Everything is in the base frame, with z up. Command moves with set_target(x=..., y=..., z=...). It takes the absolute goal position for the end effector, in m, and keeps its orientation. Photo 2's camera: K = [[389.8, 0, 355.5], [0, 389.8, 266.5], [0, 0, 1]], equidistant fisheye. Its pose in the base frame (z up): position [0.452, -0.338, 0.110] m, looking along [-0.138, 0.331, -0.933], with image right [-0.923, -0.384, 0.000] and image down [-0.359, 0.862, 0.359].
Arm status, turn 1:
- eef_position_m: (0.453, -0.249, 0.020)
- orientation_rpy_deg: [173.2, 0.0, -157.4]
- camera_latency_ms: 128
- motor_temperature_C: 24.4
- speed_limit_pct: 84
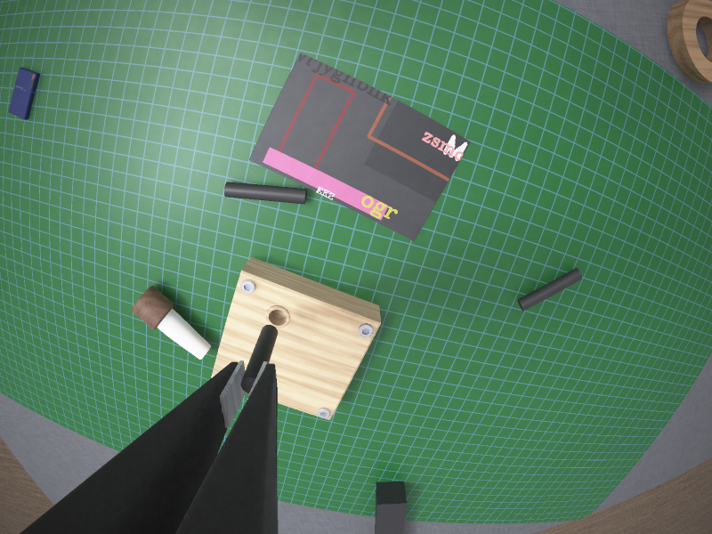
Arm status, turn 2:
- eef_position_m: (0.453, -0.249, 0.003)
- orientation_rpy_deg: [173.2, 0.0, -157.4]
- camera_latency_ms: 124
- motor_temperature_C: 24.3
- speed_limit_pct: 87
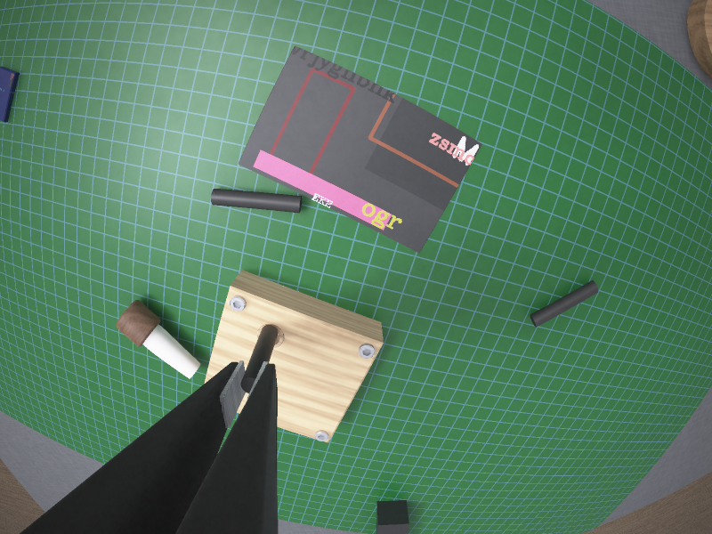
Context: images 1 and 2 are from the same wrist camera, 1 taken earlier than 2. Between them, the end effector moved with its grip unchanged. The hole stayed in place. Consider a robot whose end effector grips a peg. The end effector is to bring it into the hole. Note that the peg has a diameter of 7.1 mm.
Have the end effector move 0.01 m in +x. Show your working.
Now at (0.453, -0.249, 0.003)
Move by (0.010, 0.000, 0.000)
x: 0.453 + 0.010 = 0.463
y: -0.249 + 0.000 = -0.249
z: 0.003 + 0.000 = 0.003
=> set_target(x=0.463, y=-0.249, z=0.003)
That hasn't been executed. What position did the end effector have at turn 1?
(0.453, -0.249, 0.020)
